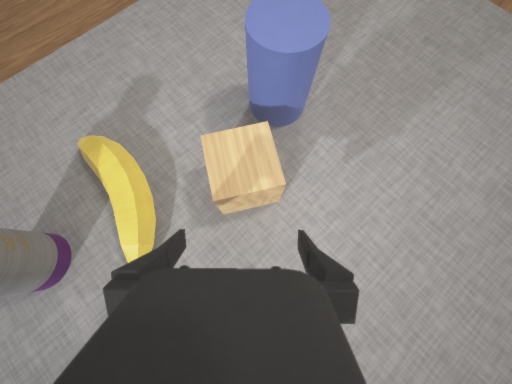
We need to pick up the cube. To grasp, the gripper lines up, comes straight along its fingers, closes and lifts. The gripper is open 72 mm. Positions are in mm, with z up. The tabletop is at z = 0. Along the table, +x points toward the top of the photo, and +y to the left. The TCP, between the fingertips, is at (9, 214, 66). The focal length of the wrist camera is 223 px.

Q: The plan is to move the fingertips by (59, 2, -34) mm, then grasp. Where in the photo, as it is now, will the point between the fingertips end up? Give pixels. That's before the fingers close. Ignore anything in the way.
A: (243, 171)

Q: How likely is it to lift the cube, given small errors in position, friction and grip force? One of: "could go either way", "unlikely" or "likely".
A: likely

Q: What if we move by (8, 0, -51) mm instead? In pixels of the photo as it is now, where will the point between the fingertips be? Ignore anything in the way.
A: (245, 233)

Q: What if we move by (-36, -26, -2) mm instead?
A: (284, 299)
